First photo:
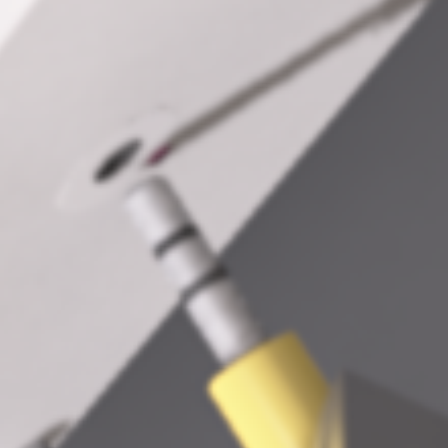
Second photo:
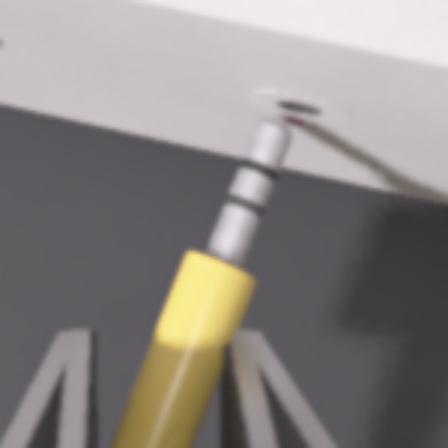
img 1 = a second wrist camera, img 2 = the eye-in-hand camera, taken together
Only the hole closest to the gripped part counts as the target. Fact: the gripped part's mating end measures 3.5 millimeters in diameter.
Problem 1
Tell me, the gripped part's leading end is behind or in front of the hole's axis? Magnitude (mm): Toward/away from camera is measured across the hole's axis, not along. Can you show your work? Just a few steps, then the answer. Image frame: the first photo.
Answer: The first photo: tip at (141, 185), hole at (117, 160)
The second photo: tip at (277, 124), hole at (299, 107)
Let g be the gap along the axis, d the offset away from the first photo's camera, and s the offset to the right in the first photo
s ≈ 0.1 mm
In the first photo it looks 2.3 mm out along the axis: 0.94 g + 0.33 d = 2.3
In the second photo it looks -1.7 mm across the axis (right is positive): -0.52 d + 0.86 s = -1.7
Solving: g = 1.2 mm, d = 3.4 mm
Final answer: behind, 3.4 mm
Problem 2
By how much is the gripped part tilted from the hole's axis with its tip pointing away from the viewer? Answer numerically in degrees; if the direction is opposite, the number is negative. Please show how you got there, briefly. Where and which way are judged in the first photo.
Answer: If it were straight, the gripped part would be seen about 72° from end-on
It's seen about 77° from end-on
Its tail end leans 77 - 72 = 5° away from the viewer, so its tip points toward the viewer
Final answer: -5
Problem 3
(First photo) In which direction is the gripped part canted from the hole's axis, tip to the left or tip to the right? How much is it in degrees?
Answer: right, 8°
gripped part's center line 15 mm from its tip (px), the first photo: (260, 373)
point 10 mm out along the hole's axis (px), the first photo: (213, 270)
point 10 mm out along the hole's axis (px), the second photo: (277, 216)
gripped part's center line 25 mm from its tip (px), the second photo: (175, 384)
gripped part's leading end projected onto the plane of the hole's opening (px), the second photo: (279, 110)
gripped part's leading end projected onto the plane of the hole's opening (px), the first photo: (129, 172)
